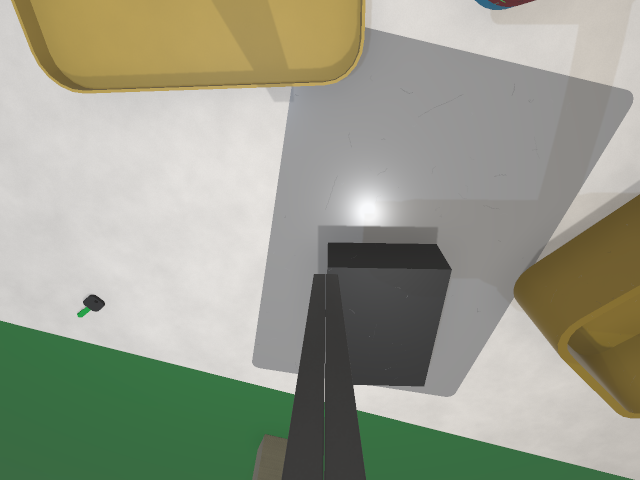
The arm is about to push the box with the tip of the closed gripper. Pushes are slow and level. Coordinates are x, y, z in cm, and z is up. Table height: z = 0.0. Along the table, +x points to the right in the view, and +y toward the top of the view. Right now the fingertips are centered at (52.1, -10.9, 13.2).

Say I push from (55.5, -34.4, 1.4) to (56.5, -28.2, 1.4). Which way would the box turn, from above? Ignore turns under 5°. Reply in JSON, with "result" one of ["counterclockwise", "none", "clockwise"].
{"result": "none"}
